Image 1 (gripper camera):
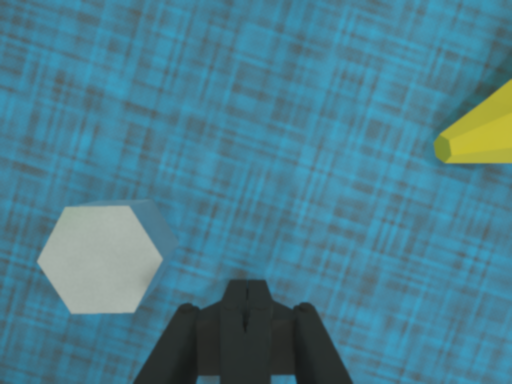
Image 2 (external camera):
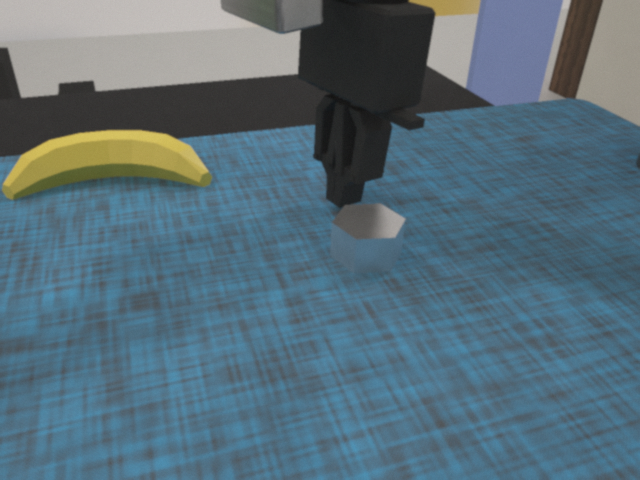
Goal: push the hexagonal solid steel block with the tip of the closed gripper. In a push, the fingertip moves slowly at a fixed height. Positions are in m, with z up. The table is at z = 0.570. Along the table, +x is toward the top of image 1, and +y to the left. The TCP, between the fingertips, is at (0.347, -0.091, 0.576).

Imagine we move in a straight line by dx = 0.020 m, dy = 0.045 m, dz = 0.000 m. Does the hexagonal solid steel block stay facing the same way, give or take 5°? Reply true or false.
true

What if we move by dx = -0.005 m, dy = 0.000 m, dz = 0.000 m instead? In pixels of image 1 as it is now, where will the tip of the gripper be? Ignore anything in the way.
(248, 312)

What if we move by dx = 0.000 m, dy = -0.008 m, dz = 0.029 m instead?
(268, 338)
